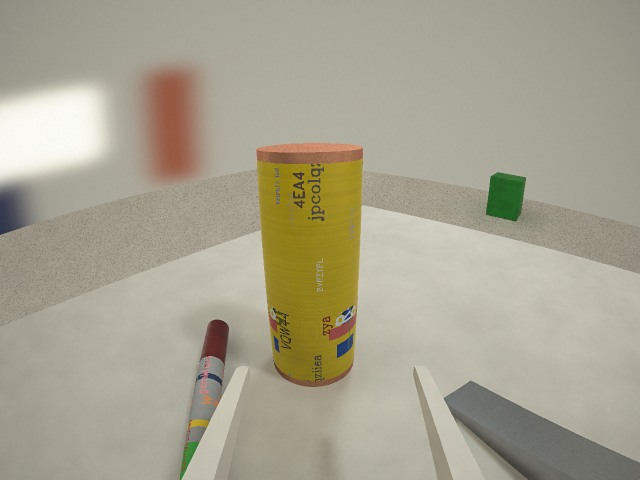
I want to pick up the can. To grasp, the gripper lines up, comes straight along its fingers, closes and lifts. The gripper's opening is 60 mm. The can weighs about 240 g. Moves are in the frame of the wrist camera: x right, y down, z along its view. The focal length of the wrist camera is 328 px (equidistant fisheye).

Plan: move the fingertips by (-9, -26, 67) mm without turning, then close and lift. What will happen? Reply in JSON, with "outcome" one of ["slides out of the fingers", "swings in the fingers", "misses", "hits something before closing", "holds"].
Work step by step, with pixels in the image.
Open fingertips: (258, 278) and (366, 278)
Their height above the table: 64 mm
Way in: clear.
The fingers overlap it by 20 mm from their tips.
Width at the pads: 50 mm
Once gripped, the pads press on it about 15° from head-on.
Weight: about 240 g
Center of mass: (311, 268)
The pads can hold that.
Answer: {"outcome": "holds"}

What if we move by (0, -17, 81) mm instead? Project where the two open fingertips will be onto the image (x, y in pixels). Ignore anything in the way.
(277, 291) and (377, 291)

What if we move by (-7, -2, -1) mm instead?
(230, 365) and (395, 367)

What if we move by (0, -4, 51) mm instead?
(269, 324) and (387, 324)

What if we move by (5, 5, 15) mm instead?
(270, 368) and (415, 367)
